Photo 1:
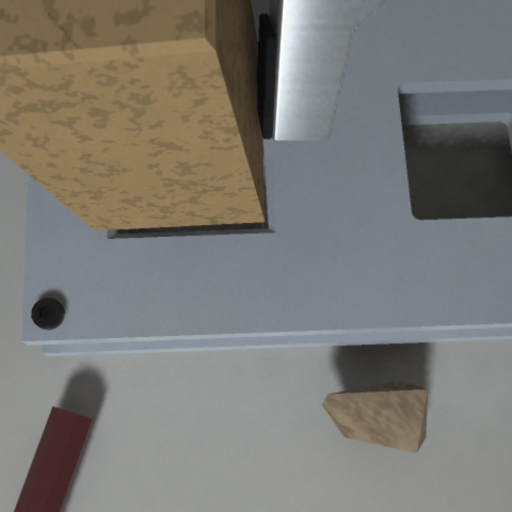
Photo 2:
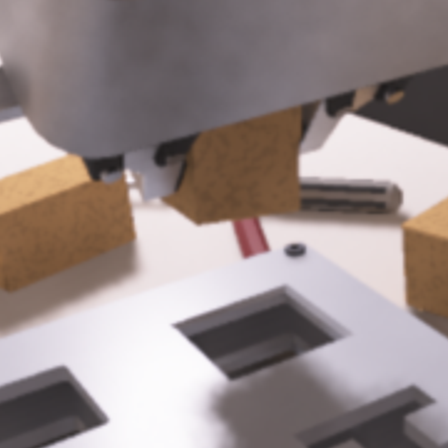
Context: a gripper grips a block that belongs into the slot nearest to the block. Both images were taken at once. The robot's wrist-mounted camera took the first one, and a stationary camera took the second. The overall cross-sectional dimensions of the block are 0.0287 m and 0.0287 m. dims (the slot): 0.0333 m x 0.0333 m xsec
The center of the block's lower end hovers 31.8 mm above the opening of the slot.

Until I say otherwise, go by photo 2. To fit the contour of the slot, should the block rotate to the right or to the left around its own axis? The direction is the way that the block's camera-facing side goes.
Right
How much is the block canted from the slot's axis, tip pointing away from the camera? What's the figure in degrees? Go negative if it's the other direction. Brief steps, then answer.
Tip at (225, 204)
20 mm back along its center line: (223, 129)
If it were straight, that would be at (215, 132)
The difference has a component of 2.7 px further from the camera
At about 1.34 px/mm, that's 2.7 / 1.34 = 2.0 mm
Its upper end leans asin(2.0 / 20) = 6° that way, so its tip points nearer to the camera
Answer: -6
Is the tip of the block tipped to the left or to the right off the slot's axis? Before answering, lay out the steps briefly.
Tip at (225, 204)
20 mm back along its center line: (223, 129)
If it were straight, that would be at (215, 132)
The difference has a component of 8.3 px to the right
At about 4.0 px/mm, that's 8.3 / 4.0 = 2.1 mm
Its upper end leans asin(2.1 / 20) = 6° that way, so its tip points to the left
Answer: Left
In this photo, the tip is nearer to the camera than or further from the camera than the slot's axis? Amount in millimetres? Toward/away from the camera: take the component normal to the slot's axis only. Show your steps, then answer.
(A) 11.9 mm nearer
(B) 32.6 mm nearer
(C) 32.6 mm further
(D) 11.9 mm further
Photo 2: tip at (225, 204), slot at (260, 329)
Photo 1: tip at (179, 147), slot at (190, 157)
Let g be the gap along the axis, d the offset away from photo 2's camera, and s the offset to the right in photo 2
s ≈ -5.0 mm
In photo 2 it looks 33.5 mm out along the axis: 0.87 g + 0.5 d = 33.5
In photo 1 it looks 2.0 mm out along the axis: 0.43 g - 0.79 d + 0.44 s = 2.0
Solving: g = 31.7 mm, d = 11.9 mm
Answer: D
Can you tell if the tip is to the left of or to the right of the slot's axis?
Left
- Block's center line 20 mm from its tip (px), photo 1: (151, 92)
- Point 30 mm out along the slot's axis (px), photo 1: (180, 85)
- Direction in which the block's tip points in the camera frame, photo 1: [0.14, 0.20, 0.97]
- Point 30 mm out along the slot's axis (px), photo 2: (247, 227)
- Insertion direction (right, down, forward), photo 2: [0.04, 0.89, 0.46]
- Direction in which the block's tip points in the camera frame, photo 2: [-0.05, 0.93, 0.35]
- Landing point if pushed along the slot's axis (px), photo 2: (239, 310)
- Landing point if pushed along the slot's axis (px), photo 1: (189, 212)
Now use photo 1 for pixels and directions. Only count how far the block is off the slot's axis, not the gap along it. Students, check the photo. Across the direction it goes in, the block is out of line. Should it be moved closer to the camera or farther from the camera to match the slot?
Farther
